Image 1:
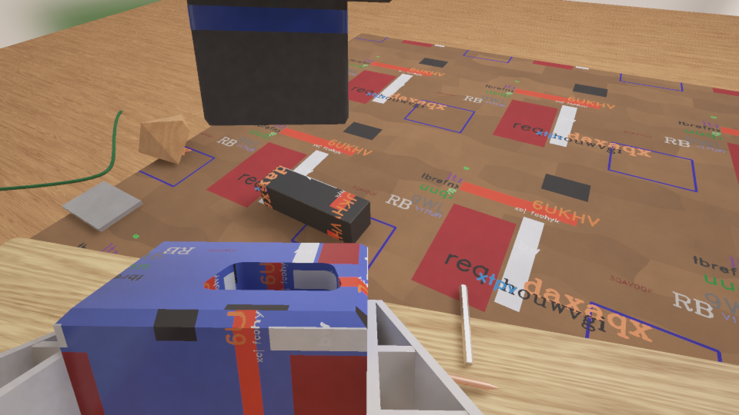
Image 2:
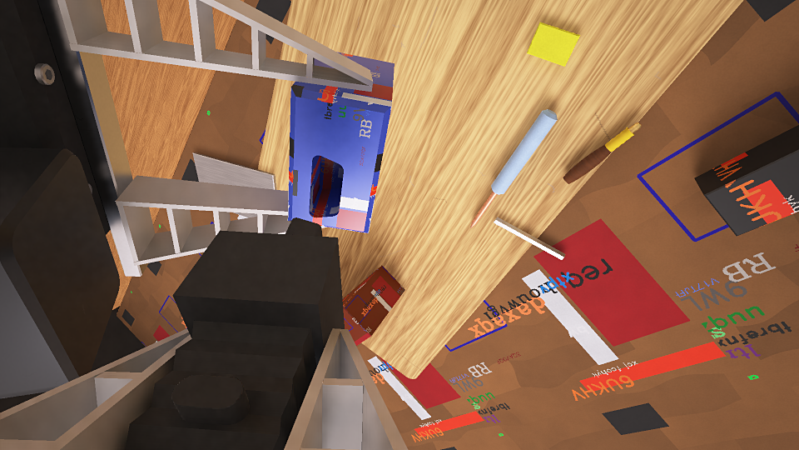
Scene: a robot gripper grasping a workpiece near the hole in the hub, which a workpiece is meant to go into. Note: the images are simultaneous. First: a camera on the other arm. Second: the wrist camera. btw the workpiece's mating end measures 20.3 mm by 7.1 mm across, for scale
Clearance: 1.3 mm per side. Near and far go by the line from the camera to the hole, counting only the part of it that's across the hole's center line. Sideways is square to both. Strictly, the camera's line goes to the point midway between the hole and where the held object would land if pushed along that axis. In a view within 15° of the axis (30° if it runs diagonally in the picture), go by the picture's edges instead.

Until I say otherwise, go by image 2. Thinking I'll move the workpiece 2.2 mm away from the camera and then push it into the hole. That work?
Not yet. That move goes the wrong way. Tilt the workpiece's tail end 2.4° right, pivoting on its tip. Twist it 8.9° clockwise, as seen from its tail end. Shift the workpiece 2.2 mm towards the camera. Then slide it straight in.
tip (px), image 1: [280, 122]
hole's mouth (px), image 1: [277, 275]
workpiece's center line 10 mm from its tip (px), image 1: [275, 50]
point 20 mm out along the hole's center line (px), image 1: [267, 161]
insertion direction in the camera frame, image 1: [-0.01, 0.95, 0.31]
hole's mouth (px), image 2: [326, 189]
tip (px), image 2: [311, 248]
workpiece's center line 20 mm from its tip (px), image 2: [289, 306]
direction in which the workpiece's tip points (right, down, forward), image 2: [0.06, -0.58, 0.81]
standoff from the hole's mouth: 26.0 mm
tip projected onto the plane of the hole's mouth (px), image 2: [326, 196]
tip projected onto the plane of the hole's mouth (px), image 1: [290, 274]
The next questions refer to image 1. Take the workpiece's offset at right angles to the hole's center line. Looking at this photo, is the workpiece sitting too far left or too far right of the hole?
It's sitting too far right.
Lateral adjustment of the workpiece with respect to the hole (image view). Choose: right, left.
Left
